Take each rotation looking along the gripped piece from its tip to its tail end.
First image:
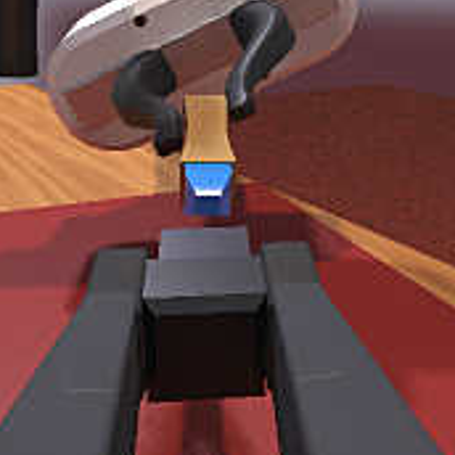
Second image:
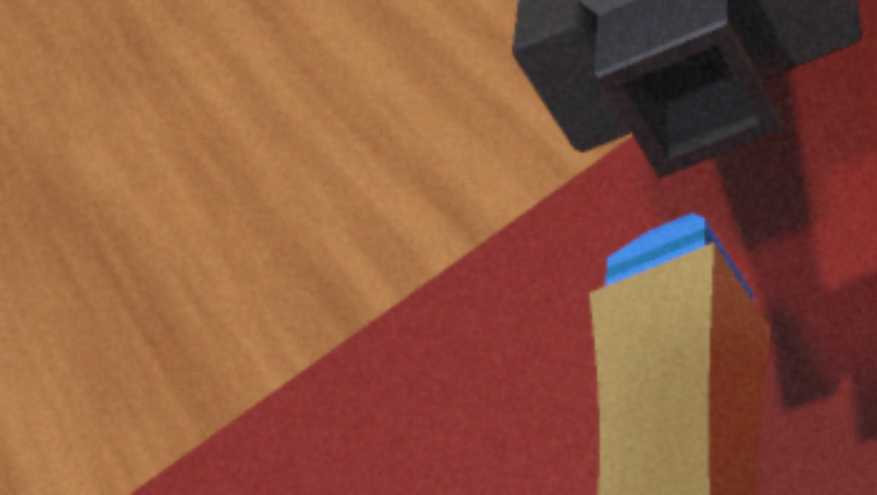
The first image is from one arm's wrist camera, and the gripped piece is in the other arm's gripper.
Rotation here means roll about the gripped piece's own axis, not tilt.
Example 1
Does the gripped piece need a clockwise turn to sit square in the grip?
no
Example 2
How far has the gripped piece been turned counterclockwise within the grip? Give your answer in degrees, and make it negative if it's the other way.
-28
